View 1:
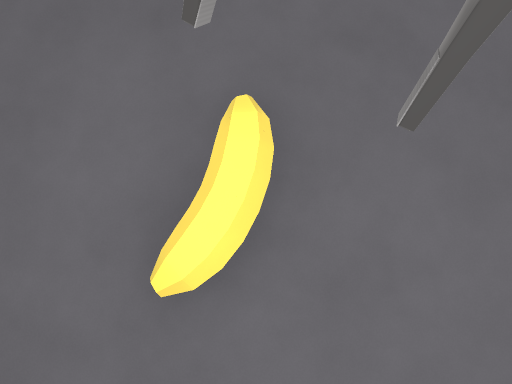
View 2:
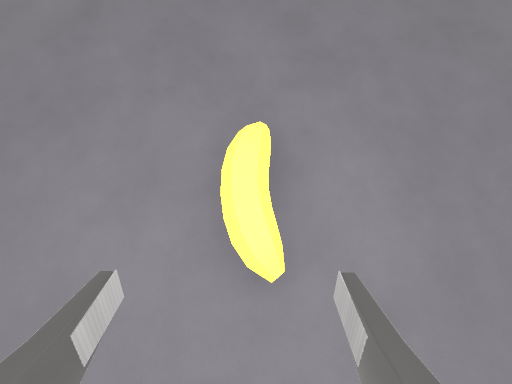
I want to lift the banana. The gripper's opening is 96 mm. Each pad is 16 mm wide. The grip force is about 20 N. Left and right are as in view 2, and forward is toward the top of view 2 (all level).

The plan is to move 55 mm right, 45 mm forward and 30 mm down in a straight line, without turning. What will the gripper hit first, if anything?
The banana
